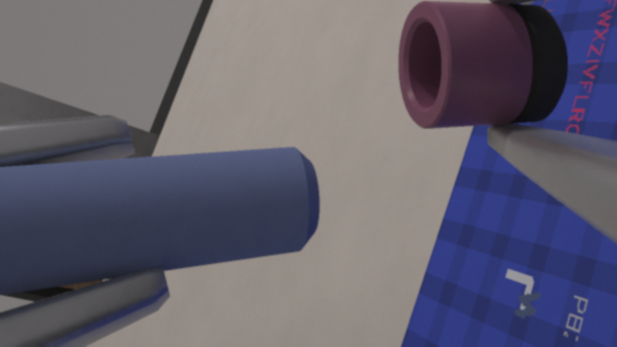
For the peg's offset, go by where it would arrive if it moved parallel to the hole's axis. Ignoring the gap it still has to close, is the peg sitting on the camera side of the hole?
Yes
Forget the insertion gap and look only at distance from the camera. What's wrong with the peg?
Too close to the camera.
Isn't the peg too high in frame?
No
